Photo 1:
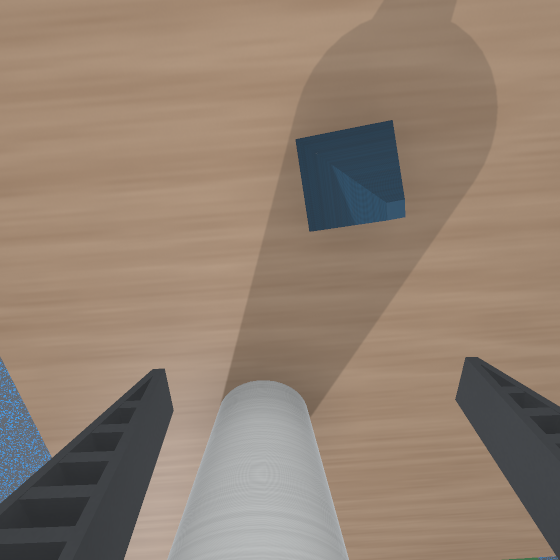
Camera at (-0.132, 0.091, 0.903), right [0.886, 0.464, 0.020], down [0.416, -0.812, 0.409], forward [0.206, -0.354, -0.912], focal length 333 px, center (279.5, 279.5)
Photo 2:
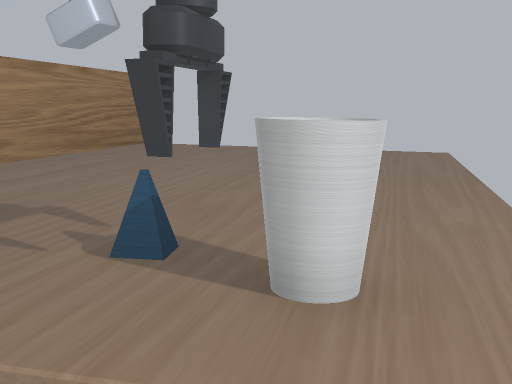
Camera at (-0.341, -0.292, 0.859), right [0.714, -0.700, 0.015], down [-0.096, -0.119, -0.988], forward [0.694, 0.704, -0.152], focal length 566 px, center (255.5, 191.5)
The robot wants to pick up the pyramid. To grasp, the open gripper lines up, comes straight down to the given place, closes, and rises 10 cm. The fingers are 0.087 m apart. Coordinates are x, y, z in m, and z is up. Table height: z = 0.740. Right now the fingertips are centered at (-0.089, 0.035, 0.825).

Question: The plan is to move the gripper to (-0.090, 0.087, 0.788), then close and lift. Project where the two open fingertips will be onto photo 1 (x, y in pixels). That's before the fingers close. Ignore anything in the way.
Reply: (249, 207) and (502, 199)

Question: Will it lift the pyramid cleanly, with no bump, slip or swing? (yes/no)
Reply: yes

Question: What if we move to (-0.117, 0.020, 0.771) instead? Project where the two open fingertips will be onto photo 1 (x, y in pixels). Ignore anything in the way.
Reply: (133, 307) and (328, 299)

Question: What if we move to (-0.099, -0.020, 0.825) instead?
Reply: (88, 490) and (336, 480)

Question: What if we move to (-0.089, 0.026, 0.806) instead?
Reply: (176, 368) and (416, 359)

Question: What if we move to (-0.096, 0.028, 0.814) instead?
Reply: (152, 372) and (413, 362)

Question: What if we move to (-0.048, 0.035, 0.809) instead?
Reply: (289, 398) and (524, 389)

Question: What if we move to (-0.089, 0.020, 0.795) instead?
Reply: (178, 361) and (396, 353)

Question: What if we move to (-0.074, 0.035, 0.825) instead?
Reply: (217, 407) and (498, 396)
